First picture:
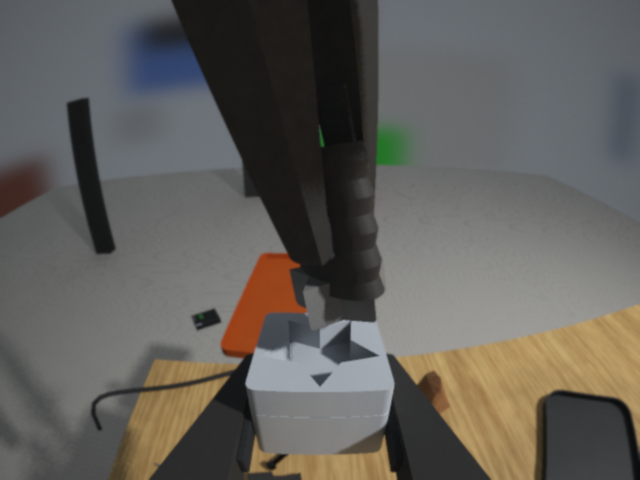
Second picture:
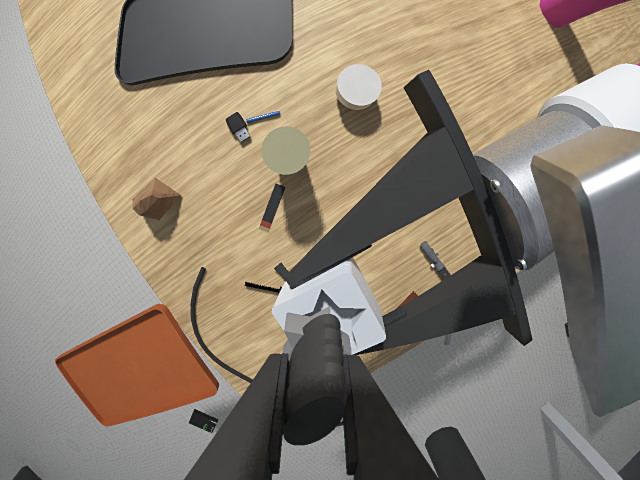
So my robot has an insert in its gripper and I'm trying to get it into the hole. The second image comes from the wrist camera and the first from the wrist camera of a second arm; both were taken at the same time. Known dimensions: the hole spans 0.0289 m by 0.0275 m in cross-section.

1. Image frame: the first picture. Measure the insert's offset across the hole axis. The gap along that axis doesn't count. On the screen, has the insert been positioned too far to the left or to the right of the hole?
It has been positioned too far to the right.

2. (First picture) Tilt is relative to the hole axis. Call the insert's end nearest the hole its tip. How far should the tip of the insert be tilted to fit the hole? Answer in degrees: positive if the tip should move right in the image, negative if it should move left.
-9°

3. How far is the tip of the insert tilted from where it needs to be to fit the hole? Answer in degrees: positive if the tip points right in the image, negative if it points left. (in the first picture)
+9°

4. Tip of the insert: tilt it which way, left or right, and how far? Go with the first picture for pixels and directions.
9° to the left

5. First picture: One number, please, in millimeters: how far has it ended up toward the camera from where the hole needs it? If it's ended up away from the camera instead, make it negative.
-3 mm
